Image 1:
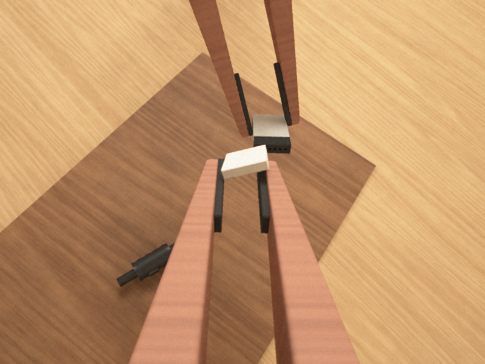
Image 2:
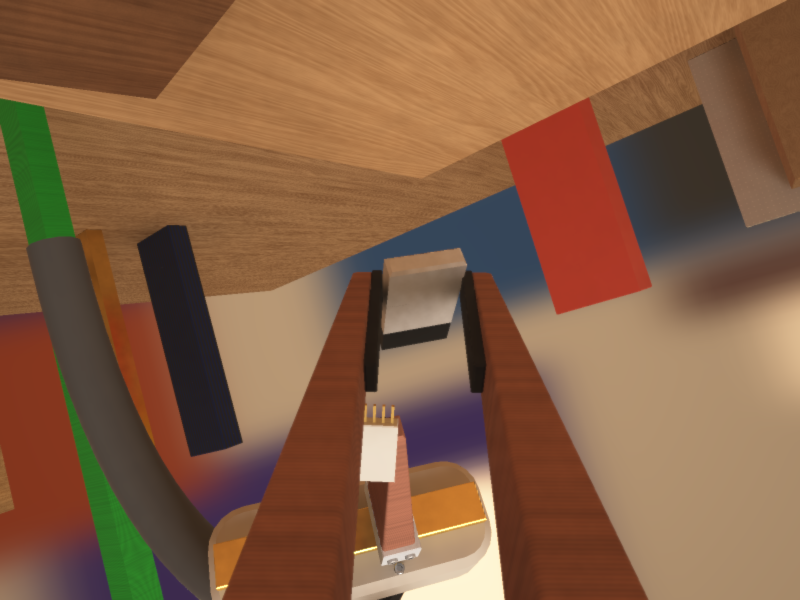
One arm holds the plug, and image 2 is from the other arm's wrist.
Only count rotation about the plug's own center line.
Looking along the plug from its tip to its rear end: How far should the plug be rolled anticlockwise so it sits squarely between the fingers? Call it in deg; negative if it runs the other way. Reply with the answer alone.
16.0
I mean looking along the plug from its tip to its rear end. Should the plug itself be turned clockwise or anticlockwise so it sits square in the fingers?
anticlockwise
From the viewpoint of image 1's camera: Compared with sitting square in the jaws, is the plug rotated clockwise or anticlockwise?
anticlockwise
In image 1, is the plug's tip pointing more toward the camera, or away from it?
away
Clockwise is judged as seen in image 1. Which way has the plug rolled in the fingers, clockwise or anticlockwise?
anticlockwise
